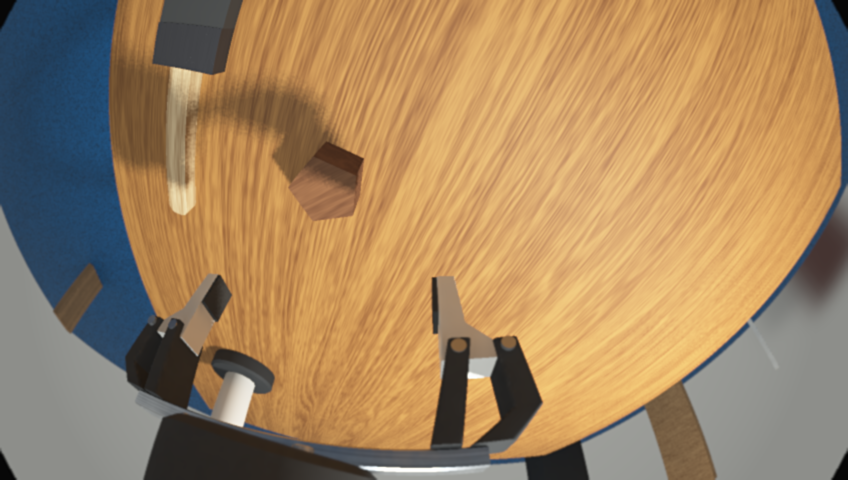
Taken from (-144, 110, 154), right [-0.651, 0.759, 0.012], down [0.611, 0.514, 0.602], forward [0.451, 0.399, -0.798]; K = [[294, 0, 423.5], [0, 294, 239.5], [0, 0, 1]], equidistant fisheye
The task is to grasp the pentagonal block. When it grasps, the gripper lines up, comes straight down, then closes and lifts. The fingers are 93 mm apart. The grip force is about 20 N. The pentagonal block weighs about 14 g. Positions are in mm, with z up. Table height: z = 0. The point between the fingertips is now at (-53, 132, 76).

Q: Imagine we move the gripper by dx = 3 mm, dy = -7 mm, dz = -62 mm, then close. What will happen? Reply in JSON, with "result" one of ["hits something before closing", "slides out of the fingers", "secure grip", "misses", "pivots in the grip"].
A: {"result": "secure grip"}

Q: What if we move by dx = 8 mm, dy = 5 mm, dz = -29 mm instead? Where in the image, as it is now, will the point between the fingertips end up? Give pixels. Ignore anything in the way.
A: (332, 259)

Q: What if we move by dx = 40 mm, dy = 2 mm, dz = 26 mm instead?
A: (273, 374)

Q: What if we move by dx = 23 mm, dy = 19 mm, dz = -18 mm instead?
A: (339, 302)

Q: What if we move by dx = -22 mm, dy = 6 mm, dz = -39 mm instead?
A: (369, 209)

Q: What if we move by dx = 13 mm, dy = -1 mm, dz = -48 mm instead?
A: (326, 236)

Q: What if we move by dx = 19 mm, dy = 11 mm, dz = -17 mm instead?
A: (327, 293)

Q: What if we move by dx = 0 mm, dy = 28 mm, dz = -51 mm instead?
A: (383, 246)

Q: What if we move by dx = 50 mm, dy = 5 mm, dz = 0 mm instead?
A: (285, 340)
